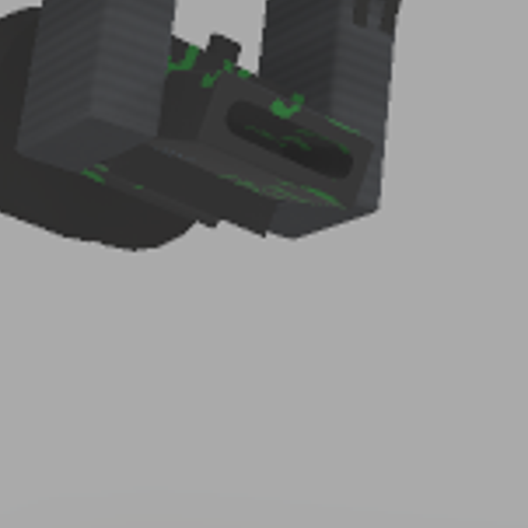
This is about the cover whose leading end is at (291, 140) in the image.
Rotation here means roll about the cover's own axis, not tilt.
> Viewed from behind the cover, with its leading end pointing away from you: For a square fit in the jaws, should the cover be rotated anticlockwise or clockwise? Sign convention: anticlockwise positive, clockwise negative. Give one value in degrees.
-5

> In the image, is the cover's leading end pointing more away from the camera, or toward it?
toward
